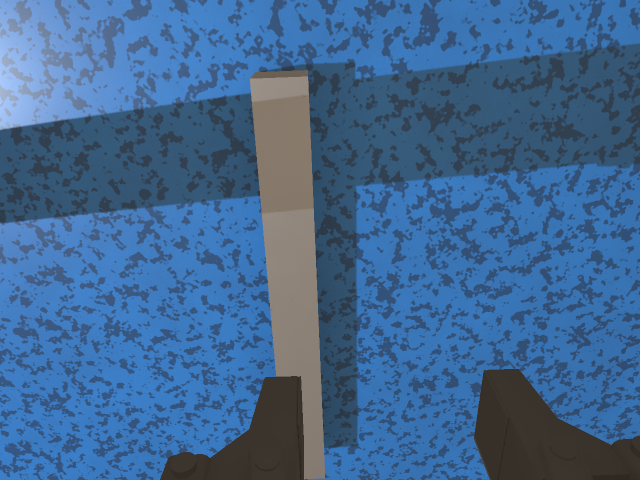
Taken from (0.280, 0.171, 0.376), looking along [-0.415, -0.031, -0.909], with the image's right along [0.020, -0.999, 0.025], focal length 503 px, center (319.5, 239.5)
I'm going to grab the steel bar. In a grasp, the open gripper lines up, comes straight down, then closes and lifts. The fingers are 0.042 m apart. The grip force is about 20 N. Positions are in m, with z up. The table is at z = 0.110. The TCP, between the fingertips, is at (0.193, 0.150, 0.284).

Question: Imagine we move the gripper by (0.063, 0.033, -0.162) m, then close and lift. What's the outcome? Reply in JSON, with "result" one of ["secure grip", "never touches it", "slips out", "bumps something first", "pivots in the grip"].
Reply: {"result": "pivots in the grip"}

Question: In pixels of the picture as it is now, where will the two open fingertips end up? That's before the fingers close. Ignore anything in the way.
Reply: (236, 63) and (324, 61)

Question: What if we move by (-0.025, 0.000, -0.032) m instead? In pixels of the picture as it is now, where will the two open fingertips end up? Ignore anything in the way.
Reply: (302, 398) and (435, 394)

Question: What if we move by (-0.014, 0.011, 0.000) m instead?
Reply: (258, 454) and (427, 448)

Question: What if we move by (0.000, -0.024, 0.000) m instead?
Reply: (403, 411) and (577, 405)

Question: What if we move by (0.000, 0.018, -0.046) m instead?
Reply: (246, 307) and (377, 303)

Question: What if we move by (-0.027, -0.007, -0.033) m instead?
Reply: (324, 401) and (454, 396)
